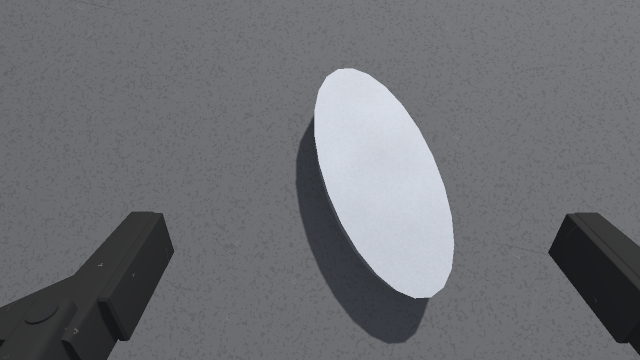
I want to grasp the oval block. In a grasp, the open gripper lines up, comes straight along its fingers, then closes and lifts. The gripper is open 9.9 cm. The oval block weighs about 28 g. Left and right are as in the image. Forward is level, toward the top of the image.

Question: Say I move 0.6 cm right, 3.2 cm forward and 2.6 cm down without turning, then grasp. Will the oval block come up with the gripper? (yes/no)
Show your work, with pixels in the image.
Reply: Open fingertips: [227, 145] and [512, 145]
Their height above the table: 1.1 cm
Way in: clear.
The fingers overlap it by 0.8 cm from their tips.
Width at the pads: 4.1 cm
Once gripped, the pads press on it about 15° from head-on.
Weight: about 28 g
Center of mass: [378, 178]
The pads can hold that.
Answer: yes
